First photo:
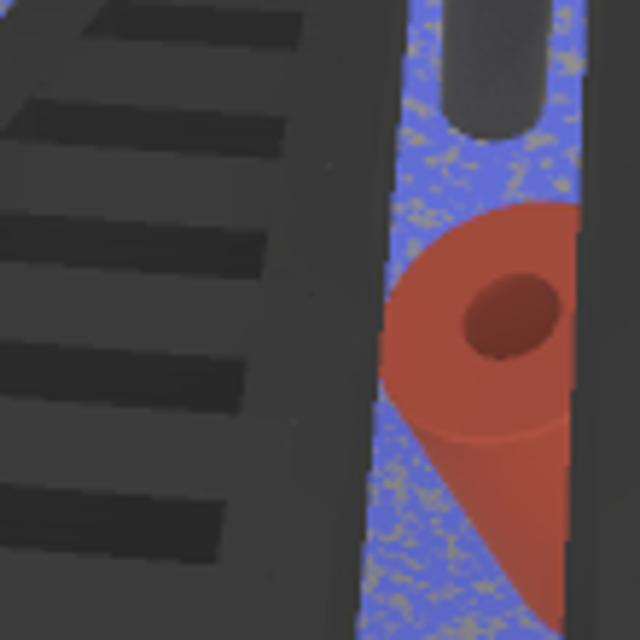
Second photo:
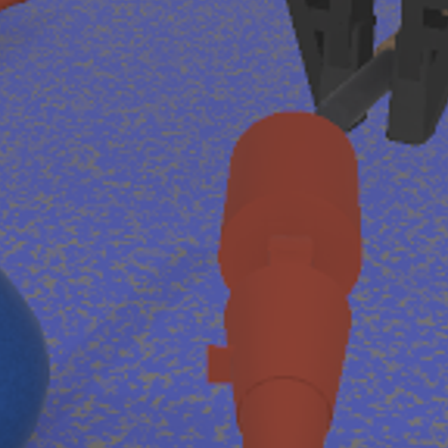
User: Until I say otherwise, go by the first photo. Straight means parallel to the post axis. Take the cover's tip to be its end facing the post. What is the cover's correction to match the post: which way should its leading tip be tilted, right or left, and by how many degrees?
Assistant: Right, 21 degrees
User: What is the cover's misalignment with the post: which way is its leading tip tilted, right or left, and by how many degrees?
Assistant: Left, 21 degrees
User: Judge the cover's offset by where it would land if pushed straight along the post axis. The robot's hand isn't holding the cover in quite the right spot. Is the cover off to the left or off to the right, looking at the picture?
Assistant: It's off to the right.
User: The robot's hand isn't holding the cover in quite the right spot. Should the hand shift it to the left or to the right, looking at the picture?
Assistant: It should shift it to the left.
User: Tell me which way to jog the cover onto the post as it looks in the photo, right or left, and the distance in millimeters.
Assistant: Left, 2 millimeters
